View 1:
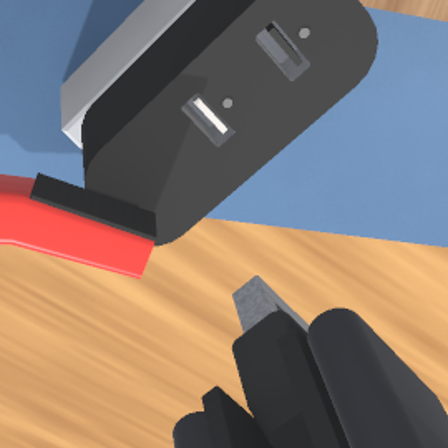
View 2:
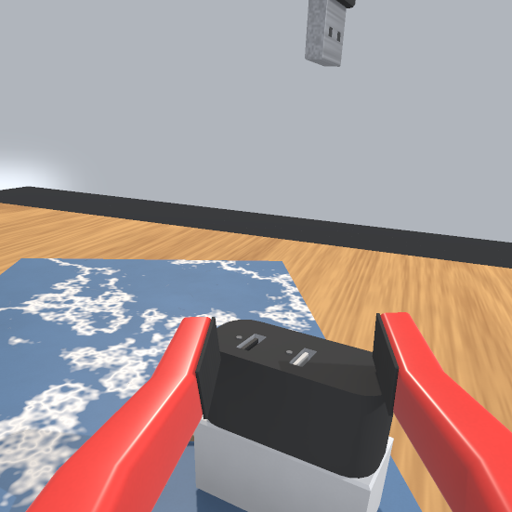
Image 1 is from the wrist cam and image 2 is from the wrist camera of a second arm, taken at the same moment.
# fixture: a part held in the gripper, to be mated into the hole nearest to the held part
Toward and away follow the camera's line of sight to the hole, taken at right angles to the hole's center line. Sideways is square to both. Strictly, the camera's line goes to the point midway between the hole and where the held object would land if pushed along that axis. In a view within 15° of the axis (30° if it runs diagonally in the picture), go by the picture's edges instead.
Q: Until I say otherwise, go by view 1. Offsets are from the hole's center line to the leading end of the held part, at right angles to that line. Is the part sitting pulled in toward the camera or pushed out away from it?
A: Pulled in toward the camera, 3 mm.
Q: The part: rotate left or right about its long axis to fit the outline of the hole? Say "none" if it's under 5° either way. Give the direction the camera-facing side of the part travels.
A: none
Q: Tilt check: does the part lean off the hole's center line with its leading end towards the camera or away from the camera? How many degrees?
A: 0°
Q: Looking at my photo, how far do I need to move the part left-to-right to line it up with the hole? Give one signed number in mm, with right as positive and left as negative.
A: +1 mm
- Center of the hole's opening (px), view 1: [208, 120]
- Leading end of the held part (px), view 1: [270, 310]
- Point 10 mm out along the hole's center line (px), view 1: [214, 138]
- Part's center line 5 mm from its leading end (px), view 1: [277, 329]
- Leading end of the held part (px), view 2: [323, 63]
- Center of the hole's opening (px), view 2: [303, 357]
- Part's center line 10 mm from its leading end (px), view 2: [327, 11]
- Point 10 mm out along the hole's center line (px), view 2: [305, 329]
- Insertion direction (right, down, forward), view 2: [-0.06, 0.90, 0.44]
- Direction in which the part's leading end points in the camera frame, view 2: [-0.06, 0.90, 0.44]
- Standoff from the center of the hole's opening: 82 mm
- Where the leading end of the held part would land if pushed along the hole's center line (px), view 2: [297, 361]
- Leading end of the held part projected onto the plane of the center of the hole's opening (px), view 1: [197, 107]
